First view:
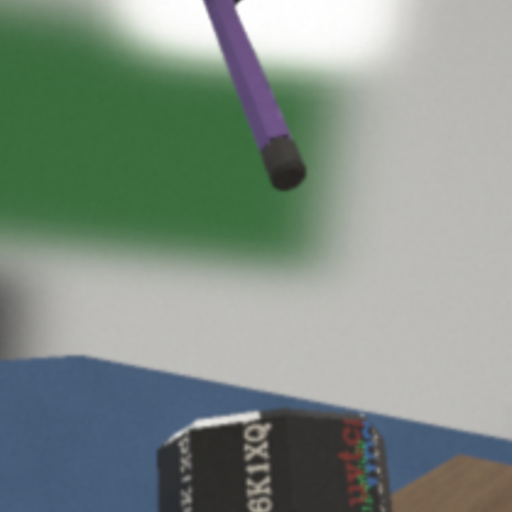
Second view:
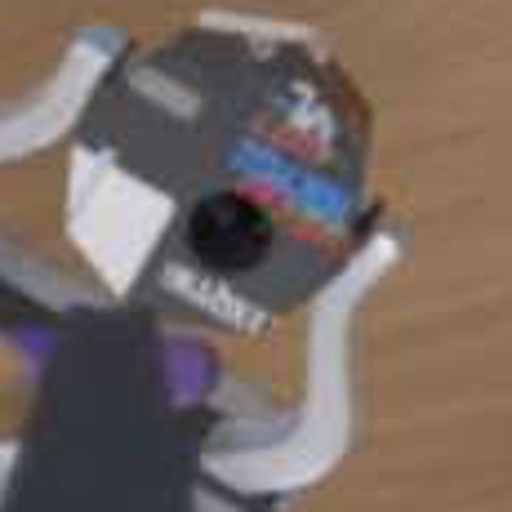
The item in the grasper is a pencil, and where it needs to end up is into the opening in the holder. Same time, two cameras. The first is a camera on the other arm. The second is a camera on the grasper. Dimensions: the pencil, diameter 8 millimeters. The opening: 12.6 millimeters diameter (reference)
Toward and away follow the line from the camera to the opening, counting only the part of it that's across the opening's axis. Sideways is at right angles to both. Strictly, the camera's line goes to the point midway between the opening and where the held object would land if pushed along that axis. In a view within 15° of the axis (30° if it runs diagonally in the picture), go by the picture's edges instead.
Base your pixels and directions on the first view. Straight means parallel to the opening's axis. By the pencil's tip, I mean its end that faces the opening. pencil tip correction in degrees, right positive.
-12
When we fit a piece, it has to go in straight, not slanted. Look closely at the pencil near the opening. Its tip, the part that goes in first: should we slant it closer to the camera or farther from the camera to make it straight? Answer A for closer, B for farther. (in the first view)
B
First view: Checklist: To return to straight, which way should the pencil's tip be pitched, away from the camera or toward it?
The tip should be pitched 14° away from the camera.
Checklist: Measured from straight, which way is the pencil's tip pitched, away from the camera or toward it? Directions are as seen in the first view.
The tip is pitched 14° toward the camera.
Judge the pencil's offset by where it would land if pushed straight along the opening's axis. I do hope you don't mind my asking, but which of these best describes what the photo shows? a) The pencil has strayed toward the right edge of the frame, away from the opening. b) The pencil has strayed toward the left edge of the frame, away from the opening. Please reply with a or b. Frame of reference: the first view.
a
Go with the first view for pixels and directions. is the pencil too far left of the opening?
no
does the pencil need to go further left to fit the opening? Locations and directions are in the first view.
yes
